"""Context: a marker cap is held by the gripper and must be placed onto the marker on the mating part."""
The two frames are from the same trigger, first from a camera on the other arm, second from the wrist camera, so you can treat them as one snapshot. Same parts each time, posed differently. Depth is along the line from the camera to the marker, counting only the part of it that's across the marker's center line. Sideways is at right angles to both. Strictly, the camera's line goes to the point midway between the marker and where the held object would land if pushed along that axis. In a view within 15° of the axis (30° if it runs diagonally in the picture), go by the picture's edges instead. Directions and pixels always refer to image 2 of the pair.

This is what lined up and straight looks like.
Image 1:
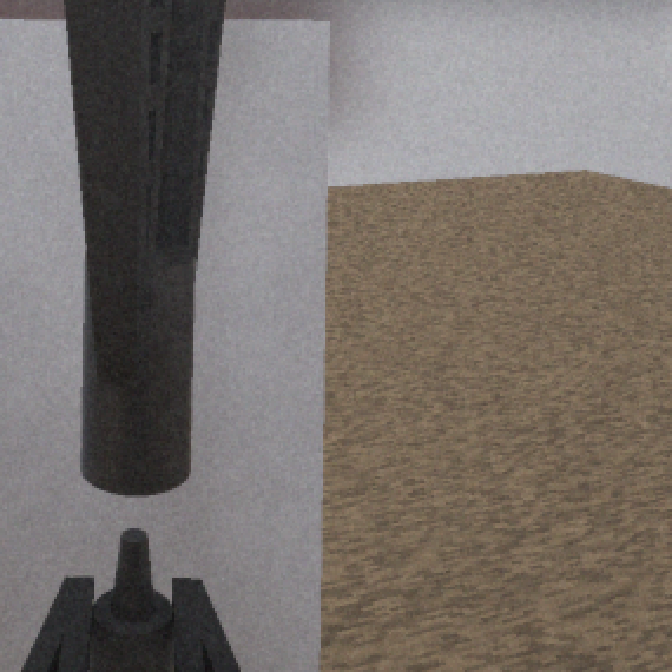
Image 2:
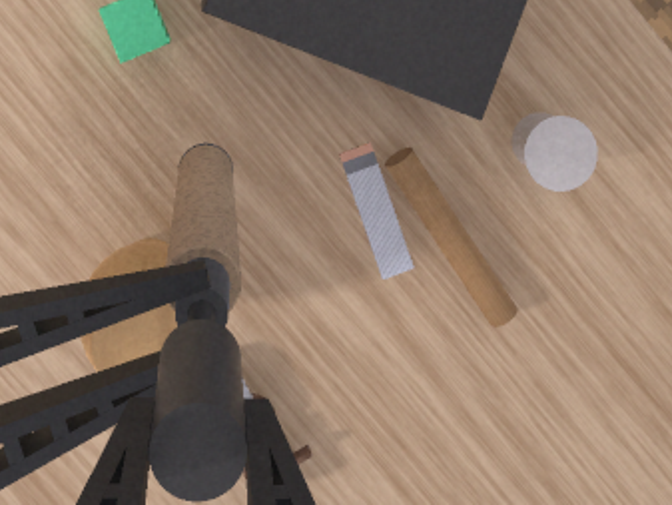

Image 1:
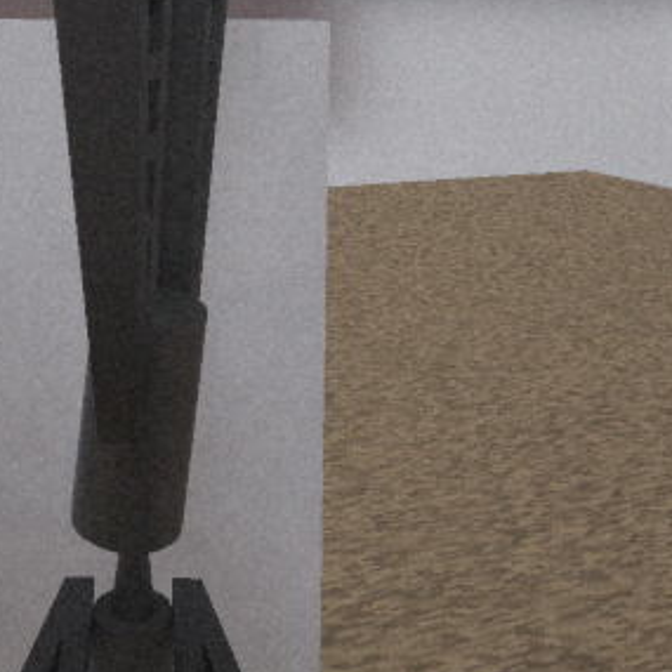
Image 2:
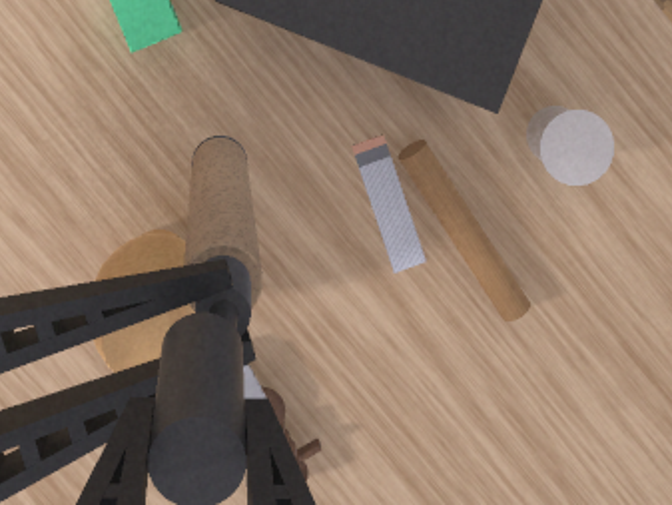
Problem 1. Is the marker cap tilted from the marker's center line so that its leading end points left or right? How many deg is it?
1 deg right

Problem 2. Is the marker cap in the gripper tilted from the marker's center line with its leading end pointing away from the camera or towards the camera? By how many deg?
6 deg towards

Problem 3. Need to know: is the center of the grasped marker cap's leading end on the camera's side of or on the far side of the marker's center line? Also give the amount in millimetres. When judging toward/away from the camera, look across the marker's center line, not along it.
0 mm

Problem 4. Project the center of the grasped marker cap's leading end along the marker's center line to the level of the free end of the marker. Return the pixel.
[202, 340]

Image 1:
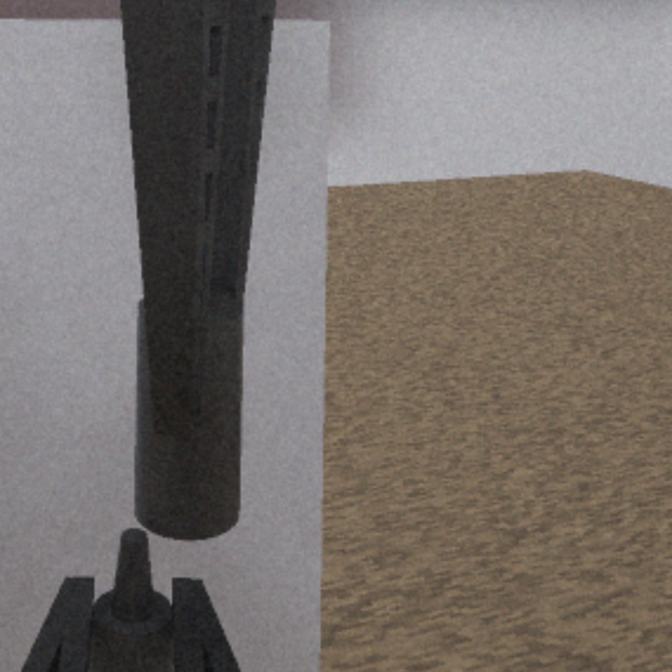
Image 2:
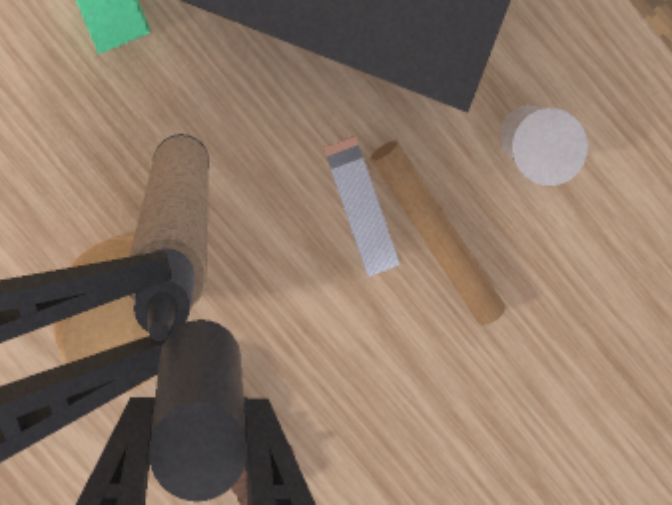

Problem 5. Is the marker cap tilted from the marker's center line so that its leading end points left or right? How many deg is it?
0 deg

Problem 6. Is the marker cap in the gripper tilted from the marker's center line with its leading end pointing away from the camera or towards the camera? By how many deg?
0 deg

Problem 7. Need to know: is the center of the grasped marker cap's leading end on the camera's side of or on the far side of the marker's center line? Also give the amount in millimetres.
5 mm to the far side

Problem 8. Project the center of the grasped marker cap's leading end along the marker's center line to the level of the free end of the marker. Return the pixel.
[200, 359]

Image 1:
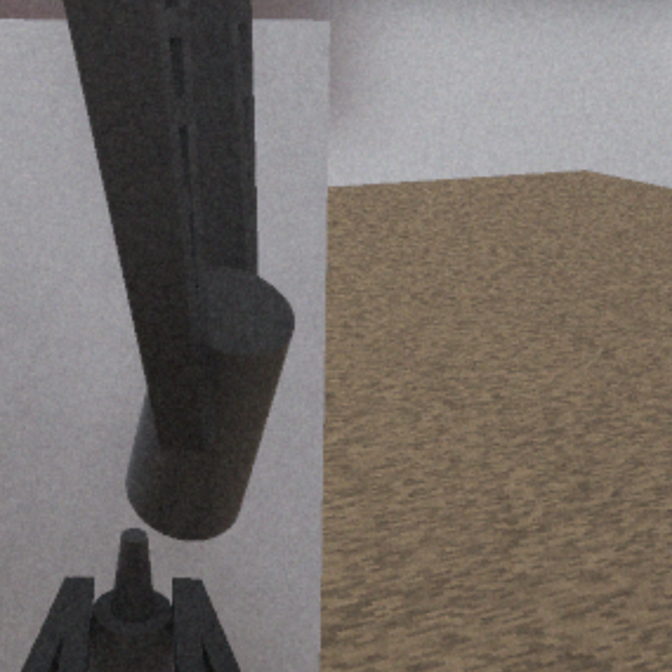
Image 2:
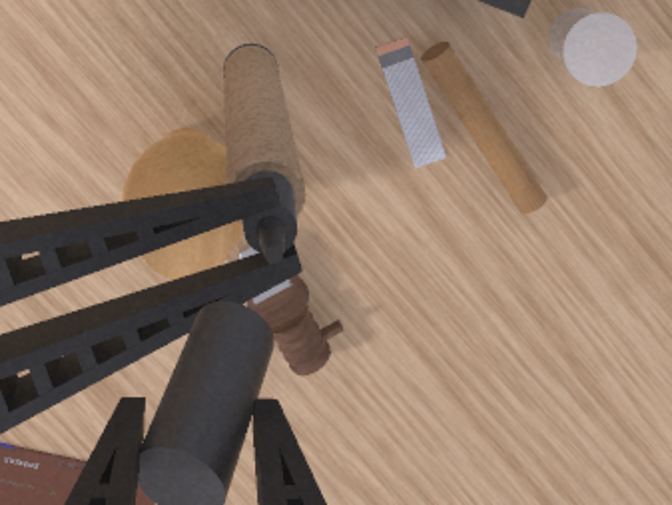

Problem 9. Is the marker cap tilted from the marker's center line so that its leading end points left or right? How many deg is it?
19 deg right

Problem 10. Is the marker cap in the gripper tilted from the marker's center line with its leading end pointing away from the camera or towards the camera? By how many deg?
15 deg towards

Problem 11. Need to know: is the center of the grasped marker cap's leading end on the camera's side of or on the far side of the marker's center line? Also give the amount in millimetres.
9 mm to the far side

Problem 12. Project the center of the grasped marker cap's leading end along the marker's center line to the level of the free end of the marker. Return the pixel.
[233, 298]

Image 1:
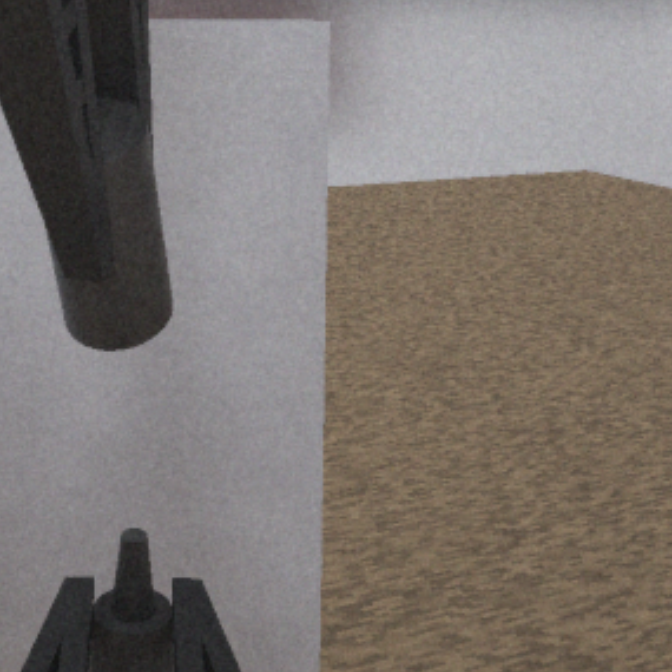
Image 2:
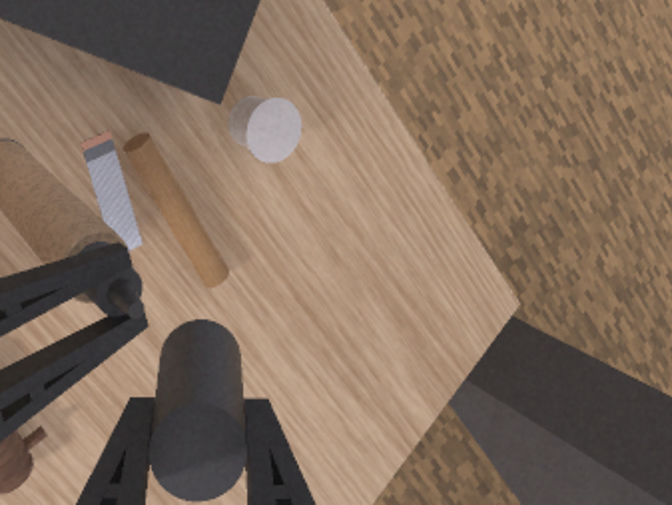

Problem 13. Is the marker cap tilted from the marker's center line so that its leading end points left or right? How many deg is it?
19 deg right

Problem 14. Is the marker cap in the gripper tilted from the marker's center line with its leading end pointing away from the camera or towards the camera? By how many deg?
19 deg away

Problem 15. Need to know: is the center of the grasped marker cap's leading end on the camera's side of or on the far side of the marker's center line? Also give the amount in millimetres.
2 mm to the camera's side

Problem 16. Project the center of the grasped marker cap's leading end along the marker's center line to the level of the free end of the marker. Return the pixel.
[138, 296]

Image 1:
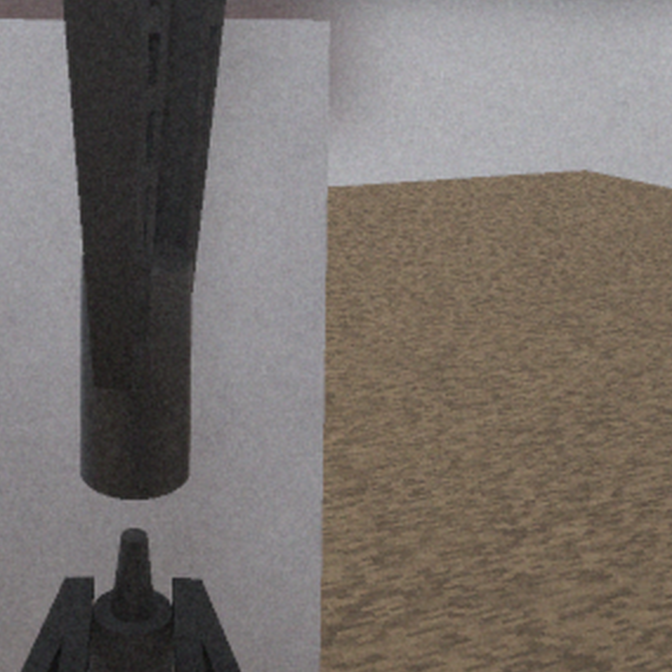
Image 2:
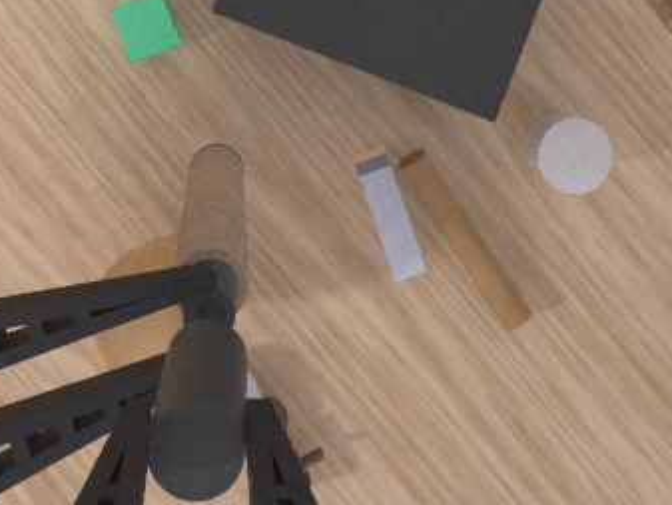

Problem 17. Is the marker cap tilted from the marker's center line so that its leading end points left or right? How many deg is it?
2 deg right

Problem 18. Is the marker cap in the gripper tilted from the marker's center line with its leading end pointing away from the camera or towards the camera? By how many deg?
0 deg

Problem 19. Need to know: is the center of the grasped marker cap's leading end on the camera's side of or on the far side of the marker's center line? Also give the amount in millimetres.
0 mm

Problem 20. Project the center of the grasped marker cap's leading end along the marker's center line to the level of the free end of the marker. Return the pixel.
[208, 338]
